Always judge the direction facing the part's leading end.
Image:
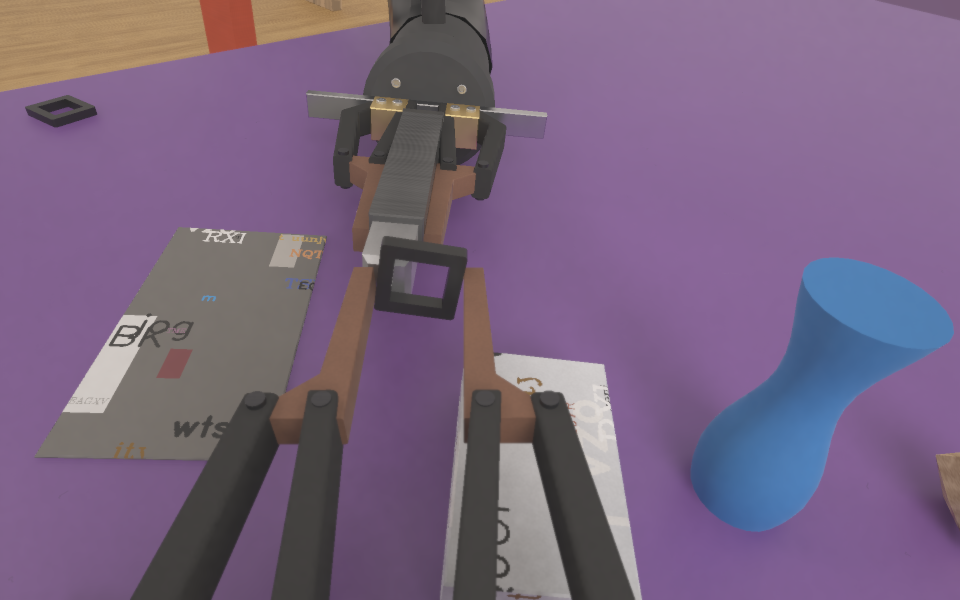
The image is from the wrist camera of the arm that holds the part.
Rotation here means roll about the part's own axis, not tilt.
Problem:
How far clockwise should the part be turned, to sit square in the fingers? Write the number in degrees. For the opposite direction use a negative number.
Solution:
+10
